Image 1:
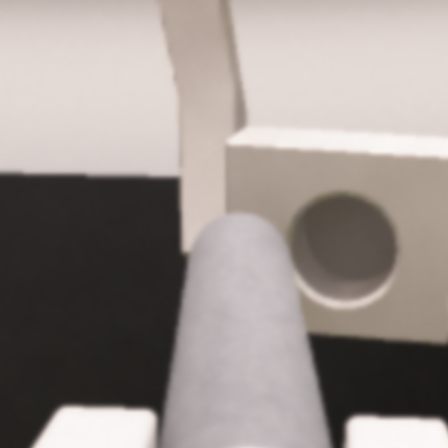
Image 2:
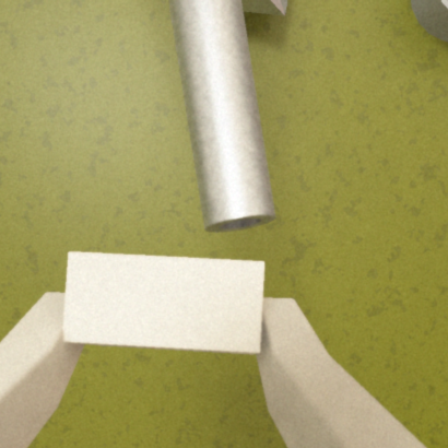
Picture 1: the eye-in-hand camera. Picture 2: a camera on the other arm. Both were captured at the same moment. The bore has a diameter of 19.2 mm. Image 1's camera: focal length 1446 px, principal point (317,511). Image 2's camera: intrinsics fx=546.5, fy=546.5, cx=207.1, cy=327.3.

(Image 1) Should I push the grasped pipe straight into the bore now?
Not yet. Tilt the grasped pipe's rear end 12 deg left and 3 deg down in the image, pivoting on its tip. Move the grasped pipe 16.1 mm right. Then slide it straight in.
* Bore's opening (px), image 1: (342,250)
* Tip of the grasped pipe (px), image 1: (239,263)
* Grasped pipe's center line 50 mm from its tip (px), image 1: (241,328)
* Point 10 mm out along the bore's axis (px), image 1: (334,263)
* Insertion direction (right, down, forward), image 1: [0.16, -0.39, 0.91]
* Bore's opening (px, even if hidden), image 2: (170,269)
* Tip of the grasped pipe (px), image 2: (240,224)
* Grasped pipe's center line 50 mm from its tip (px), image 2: (207,21)
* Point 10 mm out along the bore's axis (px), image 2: (173,229)
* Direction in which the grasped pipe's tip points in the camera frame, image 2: [0.16, 0.99, 0.00]
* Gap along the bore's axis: 12.2 mm
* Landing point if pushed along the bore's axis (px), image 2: (237,273)
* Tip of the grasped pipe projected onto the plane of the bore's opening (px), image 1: (254,248)
